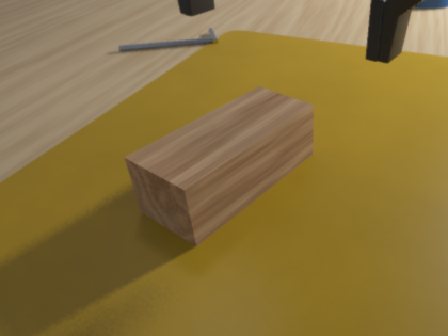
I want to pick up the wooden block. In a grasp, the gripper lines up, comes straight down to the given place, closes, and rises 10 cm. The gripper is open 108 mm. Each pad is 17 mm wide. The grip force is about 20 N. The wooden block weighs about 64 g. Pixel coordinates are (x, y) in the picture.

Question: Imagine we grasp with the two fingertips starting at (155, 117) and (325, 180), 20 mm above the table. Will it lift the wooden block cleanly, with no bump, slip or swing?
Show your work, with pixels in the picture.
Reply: Way in: clear.
The fingers overlap it by 12 mm from their tips.
Width at the pads: 38 mm
Once gripped, the pads press on it head-on.
Weight: about 64 g
Center of mass: (232, 155), 3 mm horizontally from the middle of where it's gripped
The pads can hold that.
Answer: Yes.
